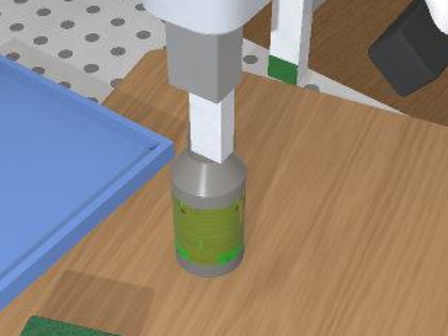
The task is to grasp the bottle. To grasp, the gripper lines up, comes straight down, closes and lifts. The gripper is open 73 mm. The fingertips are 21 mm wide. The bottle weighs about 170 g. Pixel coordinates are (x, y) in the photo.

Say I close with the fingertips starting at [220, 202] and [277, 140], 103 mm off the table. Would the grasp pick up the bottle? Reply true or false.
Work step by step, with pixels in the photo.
Way in: clear.
Between the pads: nothing. They close 6 mm to the side of it.
Answer: false
